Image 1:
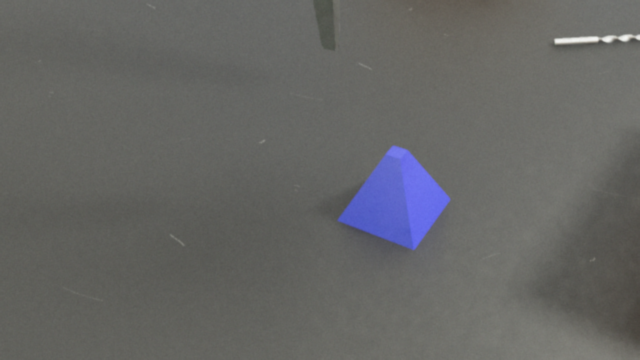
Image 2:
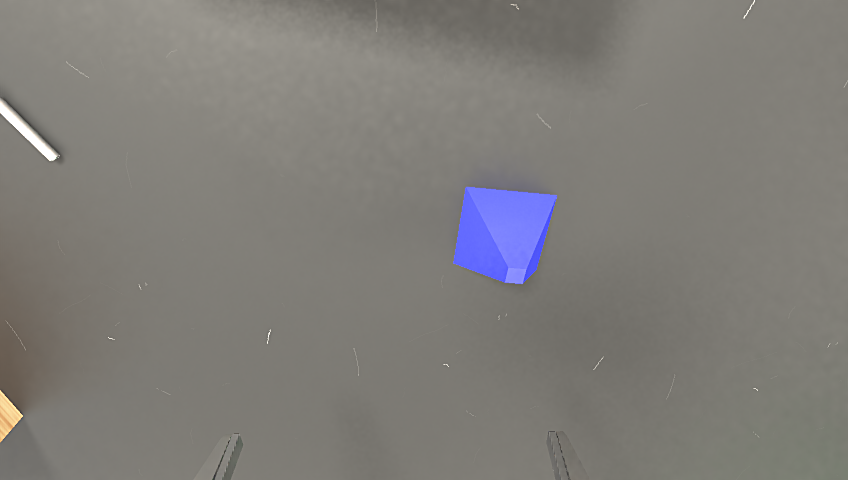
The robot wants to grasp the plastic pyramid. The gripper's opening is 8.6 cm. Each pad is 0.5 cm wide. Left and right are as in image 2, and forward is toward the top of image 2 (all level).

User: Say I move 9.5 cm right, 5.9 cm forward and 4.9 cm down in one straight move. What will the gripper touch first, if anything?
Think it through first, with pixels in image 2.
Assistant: Path of the gripper's tip: [394, 437] to [708, 173]
Height above the table: 7.3 cm to 2.5 cm
Nothing is in the way.
Answer: Nothing

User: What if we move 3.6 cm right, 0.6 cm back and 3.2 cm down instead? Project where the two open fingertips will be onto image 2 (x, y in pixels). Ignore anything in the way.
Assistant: [378, 366] and [627, 364]

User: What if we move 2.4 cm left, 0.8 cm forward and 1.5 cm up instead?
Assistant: [116, 472] and [466, 470]

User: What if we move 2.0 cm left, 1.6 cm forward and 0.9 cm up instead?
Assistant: [137, 428] and [483, 426]

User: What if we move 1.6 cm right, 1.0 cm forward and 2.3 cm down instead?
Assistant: [309, 353] and [585, 350]

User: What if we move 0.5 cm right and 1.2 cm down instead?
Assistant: [272, 403] and [555, 401]
